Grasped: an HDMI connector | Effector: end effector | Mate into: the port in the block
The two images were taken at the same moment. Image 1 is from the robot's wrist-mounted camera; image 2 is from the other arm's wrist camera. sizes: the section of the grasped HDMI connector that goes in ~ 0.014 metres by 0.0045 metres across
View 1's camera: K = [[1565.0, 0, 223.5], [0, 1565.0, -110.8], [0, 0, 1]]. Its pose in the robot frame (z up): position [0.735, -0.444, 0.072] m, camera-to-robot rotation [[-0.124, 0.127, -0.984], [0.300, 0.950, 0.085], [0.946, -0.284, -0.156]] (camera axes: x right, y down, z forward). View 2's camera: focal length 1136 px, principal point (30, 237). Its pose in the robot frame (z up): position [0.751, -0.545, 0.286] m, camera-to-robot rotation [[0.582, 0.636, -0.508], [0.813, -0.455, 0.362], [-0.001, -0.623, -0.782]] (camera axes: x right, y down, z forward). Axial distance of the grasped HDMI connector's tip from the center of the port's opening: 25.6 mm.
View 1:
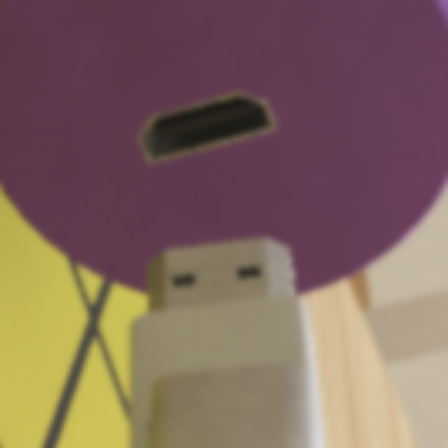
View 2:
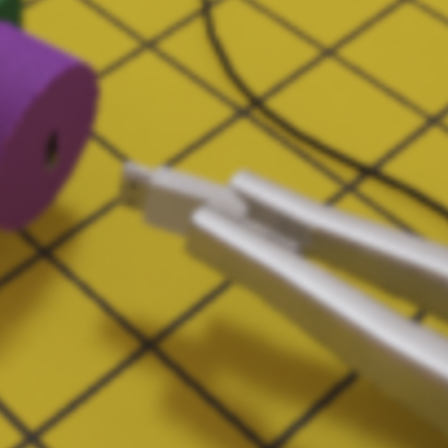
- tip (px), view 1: (217, 257)
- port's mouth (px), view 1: (204, 125)
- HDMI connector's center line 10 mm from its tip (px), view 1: (222, 340)
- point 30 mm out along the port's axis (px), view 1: (192, 297)
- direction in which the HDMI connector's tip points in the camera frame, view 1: [-0.05, -0.59, 0.81]
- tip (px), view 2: (121, 185)
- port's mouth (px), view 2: (50, 152)
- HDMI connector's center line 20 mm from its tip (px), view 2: (186, 206)
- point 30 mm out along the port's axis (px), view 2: (134, 196)
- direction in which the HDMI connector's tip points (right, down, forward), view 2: [-0.91, -0.32, 0.26]
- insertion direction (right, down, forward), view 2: [-0.81, -0.46, 0.37]
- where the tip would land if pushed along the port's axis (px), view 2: (49, 147)
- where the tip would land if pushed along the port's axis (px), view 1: (224, 114)
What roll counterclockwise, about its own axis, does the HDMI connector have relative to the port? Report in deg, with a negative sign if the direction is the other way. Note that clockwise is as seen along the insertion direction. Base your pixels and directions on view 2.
-11
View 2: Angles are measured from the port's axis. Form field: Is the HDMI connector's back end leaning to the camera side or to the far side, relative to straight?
The back end leans 7° to the far side.
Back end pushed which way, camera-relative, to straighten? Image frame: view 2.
Toward the camera.
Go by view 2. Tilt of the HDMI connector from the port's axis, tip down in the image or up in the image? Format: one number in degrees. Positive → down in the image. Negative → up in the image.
10
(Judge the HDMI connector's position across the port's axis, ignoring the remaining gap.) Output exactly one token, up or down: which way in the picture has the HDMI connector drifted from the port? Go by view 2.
up
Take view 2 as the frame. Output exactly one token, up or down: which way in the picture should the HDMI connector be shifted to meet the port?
down
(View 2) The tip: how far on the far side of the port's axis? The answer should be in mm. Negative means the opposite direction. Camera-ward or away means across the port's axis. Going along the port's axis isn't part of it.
-2.5
